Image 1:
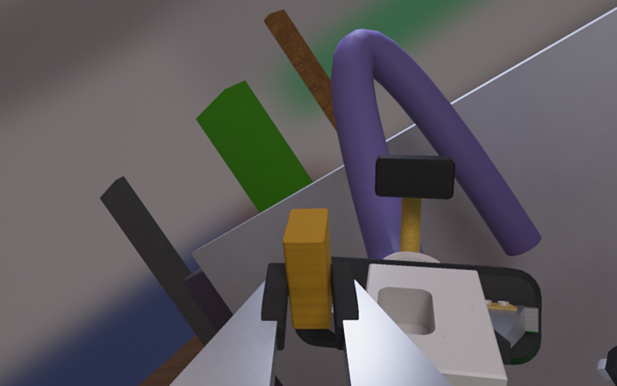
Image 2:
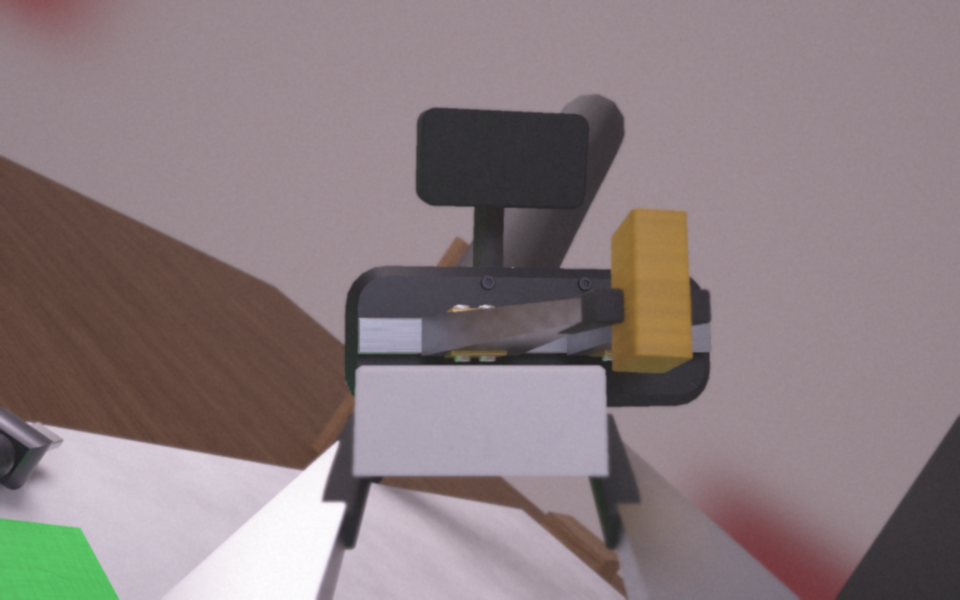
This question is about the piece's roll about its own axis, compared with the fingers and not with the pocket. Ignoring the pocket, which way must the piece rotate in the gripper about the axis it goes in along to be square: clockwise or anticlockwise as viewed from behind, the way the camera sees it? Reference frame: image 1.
anticlockwise
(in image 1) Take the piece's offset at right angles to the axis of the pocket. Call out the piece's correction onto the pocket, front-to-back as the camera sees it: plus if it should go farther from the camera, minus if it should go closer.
+5 mm
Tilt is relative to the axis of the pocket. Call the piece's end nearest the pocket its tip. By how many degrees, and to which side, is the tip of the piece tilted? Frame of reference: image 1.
2° to the right
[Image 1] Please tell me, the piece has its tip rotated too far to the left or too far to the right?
Too far to the right.
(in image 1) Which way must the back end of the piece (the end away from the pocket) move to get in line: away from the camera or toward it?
Away from the camera
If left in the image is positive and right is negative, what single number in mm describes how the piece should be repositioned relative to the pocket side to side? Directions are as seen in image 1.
-30 mm
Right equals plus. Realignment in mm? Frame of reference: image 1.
30 mm
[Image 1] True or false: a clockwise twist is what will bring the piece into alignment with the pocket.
True
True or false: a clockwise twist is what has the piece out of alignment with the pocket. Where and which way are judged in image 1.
False
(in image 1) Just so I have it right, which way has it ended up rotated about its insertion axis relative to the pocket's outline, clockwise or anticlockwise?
Anticlockwise
